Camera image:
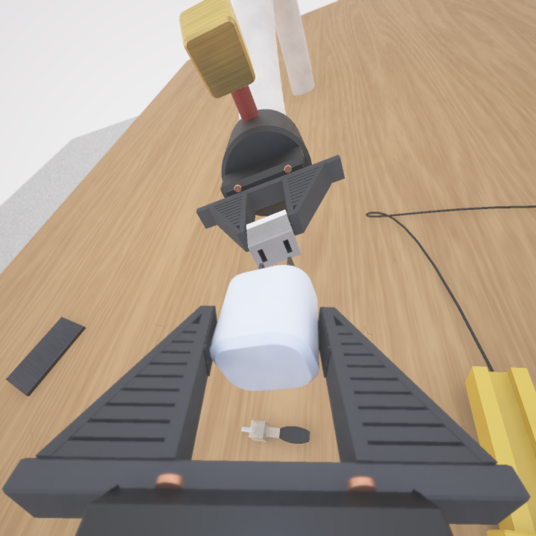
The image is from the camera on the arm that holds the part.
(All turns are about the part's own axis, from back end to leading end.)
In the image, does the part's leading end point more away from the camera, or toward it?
Away
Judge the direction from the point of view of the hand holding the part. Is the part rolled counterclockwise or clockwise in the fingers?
Counterclockwise
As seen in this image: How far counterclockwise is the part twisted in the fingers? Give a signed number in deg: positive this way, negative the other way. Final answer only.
21
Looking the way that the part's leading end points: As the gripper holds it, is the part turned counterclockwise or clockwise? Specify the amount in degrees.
21 degrees counterclockwise
